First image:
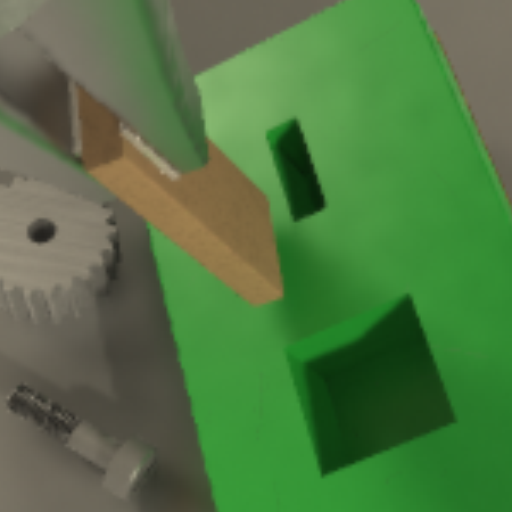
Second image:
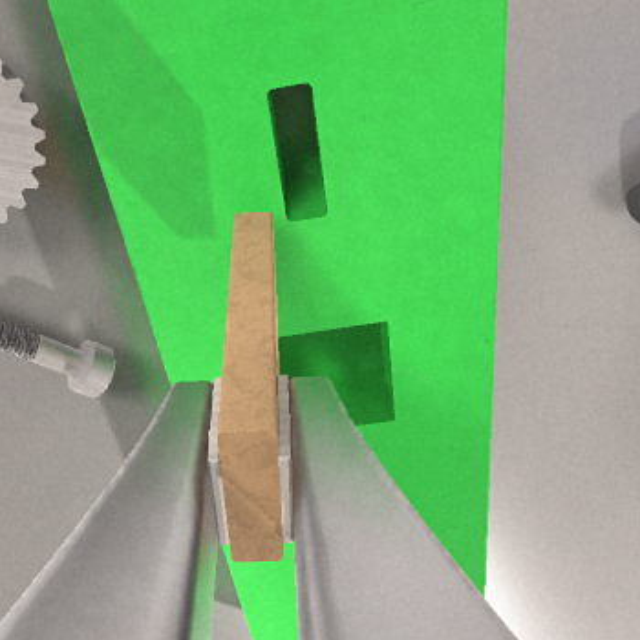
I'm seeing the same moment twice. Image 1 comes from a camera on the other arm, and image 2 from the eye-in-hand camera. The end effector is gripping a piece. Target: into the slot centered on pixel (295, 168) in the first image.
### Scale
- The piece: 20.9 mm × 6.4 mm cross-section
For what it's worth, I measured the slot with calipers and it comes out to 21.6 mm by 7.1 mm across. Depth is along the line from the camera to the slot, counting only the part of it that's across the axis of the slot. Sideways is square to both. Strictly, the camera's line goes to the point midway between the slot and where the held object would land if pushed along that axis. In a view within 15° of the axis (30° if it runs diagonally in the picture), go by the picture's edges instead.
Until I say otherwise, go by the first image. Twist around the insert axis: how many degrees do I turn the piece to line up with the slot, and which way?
7°, counterclockwise
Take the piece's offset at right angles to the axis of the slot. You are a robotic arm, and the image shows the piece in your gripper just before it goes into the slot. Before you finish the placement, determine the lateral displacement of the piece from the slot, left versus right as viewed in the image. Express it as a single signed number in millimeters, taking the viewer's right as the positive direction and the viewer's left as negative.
-15.3 mm
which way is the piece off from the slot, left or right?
left
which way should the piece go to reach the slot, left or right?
right
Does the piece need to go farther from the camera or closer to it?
Farther from the camera, by 11.1 mm.
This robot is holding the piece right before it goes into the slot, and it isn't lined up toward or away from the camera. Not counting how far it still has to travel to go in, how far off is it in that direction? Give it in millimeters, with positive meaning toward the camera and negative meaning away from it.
+11.1 mm
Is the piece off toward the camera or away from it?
toward
